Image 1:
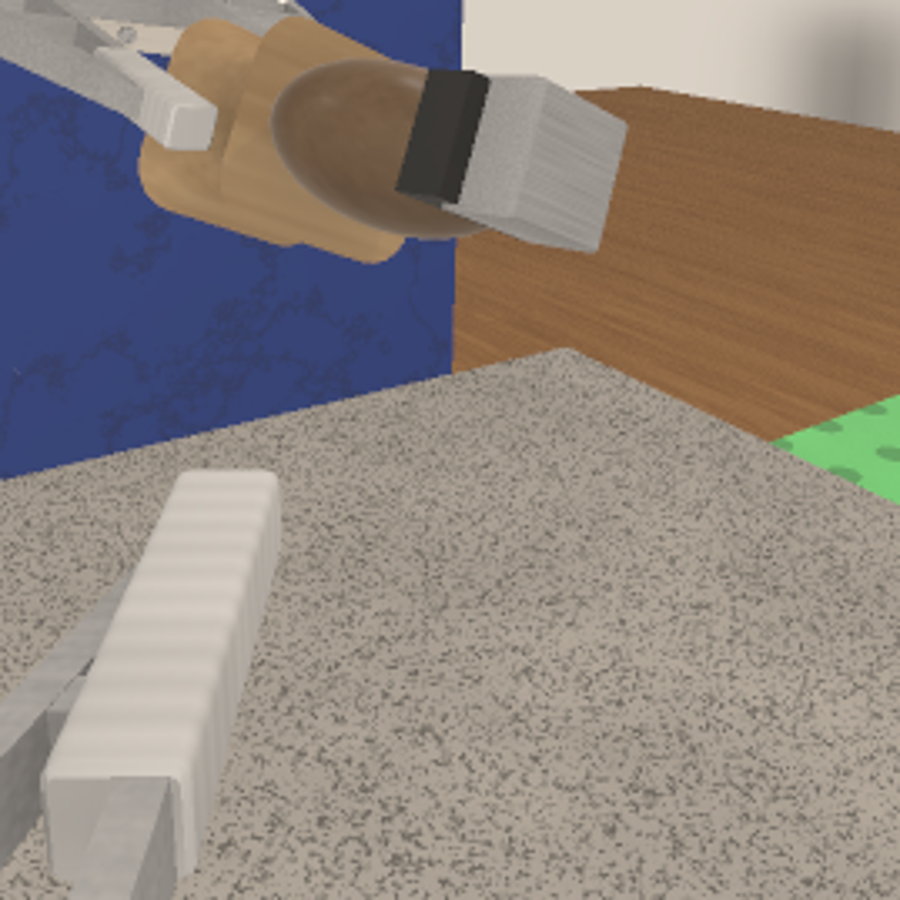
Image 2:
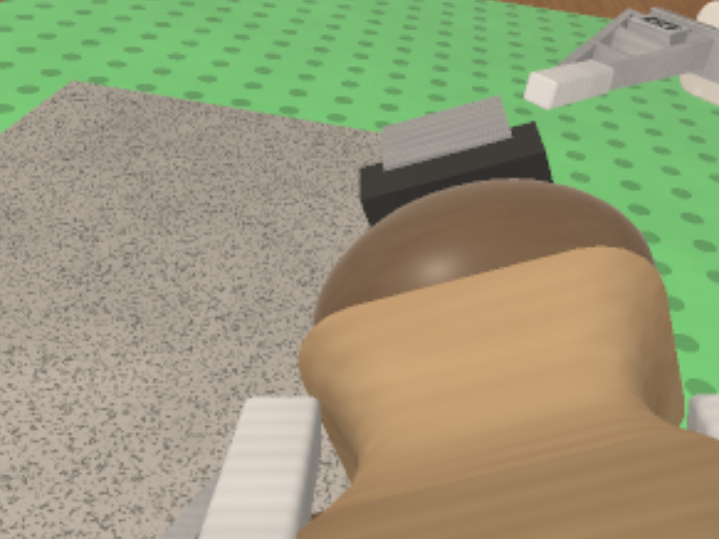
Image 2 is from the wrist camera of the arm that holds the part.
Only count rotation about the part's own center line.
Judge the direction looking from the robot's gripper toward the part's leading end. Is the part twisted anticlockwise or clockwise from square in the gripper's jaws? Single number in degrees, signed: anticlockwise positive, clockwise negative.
16
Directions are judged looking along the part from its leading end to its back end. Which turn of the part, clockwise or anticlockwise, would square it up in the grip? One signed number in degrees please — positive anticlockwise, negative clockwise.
16
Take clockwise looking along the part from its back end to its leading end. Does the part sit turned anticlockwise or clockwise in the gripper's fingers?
Anticlockwise
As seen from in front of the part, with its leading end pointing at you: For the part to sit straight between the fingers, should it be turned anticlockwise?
Yes
